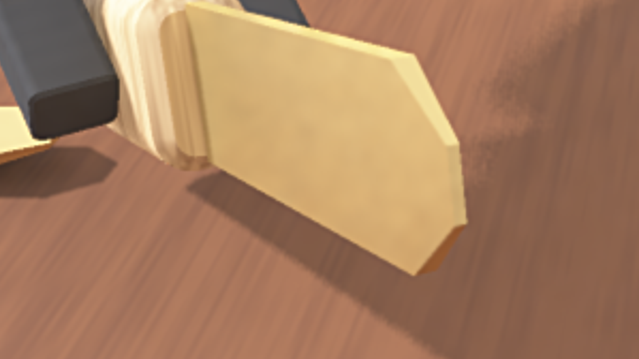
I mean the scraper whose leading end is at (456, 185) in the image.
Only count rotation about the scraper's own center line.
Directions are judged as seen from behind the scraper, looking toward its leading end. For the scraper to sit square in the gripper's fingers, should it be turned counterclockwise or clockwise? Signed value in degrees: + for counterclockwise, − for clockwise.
-7

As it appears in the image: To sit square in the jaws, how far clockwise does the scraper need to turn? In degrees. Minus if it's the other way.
-7

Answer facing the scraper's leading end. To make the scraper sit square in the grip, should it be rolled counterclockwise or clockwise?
counterclockwise
